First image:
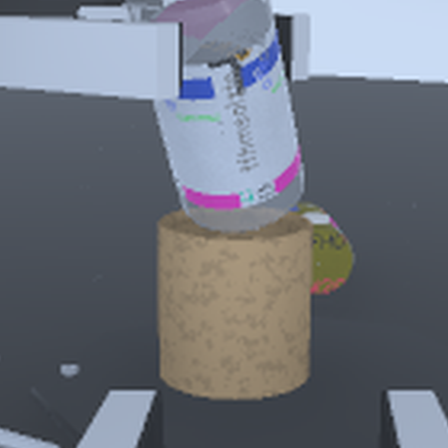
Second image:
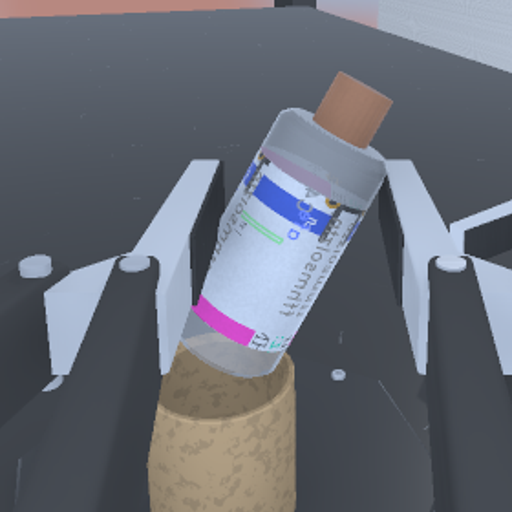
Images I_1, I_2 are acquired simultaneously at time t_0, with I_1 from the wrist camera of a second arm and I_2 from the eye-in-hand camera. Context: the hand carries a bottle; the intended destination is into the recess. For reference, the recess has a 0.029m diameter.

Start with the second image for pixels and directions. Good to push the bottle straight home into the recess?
Not yet. Tilt the bottle's rear end 30° to the left and 3° nearer to the camera, pivoting on its leading end. Move the bottle 2.3 mm nearer to the camera. Then slide it straight in.
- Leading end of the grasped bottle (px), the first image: [244, 196]
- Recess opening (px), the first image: [235, 221]
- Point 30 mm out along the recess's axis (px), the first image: [237, 86]
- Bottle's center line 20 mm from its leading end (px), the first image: [227, 124]
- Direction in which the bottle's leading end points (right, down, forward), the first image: [0.15, 0.70, 0.70]
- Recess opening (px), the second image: [219, 372]
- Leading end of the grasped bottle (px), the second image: [220, 343]
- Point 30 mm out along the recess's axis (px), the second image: [214, 250]
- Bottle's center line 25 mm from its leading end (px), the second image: [272, 250]
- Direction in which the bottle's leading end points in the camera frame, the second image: [-0.49, 0.87, 0.10]
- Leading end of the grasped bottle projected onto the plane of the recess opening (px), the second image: [221, 366]
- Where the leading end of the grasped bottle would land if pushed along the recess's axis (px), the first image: [244, 222]
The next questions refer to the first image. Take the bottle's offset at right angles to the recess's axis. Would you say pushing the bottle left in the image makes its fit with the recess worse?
No
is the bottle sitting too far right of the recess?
yes
